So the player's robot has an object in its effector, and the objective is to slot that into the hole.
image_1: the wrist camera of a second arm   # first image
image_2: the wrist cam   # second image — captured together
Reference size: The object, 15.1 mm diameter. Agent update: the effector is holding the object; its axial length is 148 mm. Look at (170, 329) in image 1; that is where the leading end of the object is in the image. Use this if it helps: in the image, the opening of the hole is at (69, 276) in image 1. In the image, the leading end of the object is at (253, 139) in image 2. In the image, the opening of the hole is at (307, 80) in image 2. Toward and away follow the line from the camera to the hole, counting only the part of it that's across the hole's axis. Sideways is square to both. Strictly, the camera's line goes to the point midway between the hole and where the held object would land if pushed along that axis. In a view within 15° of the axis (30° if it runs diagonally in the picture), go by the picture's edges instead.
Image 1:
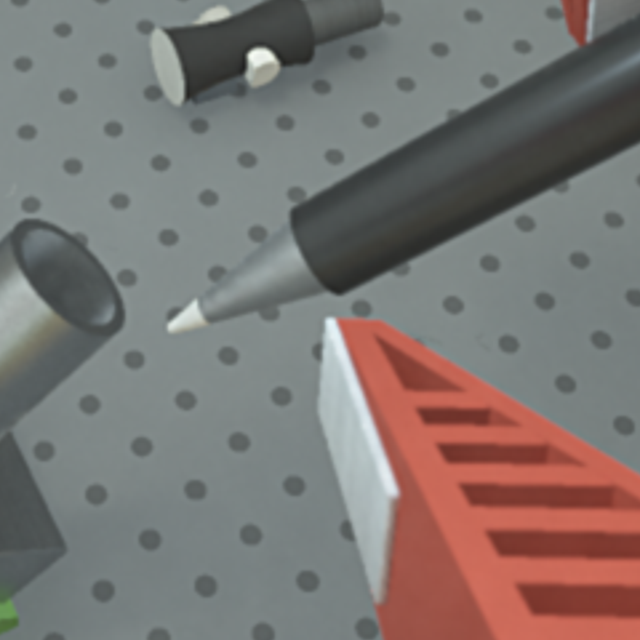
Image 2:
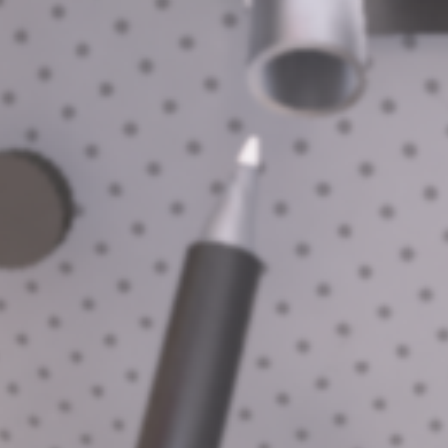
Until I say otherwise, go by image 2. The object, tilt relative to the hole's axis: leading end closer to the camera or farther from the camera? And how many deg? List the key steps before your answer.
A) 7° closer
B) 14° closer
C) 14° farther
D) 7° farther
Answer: If it were straight, the object would be seen about 52° from end-on
It's seen about 59° from end-on
Its back end leans 59 - 52 = 7° farther from the camera, so its leading end points closer to the camera
Answer: A

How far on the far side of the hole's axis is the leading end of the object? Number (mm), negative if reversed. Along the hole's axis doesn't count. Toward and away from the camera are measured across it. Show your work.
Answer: Image 2: leading end at (253, 139), hole at (307, 80)
Image 1: leading end at (170, 329), hole at (69, 276)
Let g be the gap along the axis, d the offset away from image 2's camera, and s the offset to the right in image 2
s ≈ -10.5 mm
In image 2 it looks 12.1 mm out along the axis: 0.74 g + 0.67 d + 0.03 s = 12.1
In image 1 it looks 16.9 mm across the axis (down is positive): 0.62 d - 0.79 s = 16.9
Solving: g = 4.2 mm, d = 13.9 mm
Answer: 13.9

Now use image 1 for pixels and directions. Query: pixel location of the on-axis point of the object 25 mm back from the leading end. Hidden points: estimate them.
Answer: (304, 257)

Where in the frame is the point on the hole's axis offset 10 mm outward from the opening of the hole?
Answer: (111, 236)

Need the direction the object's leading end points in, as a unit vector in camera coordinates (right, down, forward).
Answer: [-0.75, 0.44, 0.49]

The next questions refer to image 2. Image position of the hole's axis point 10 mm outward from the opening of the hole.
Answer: (308, 120)

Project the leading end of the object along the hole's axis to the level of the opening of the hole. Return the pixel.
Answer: (254, 123)

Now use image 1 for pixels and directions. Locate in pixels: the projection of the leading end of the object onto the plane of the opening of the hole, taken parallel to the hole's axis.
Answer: (152, 345)
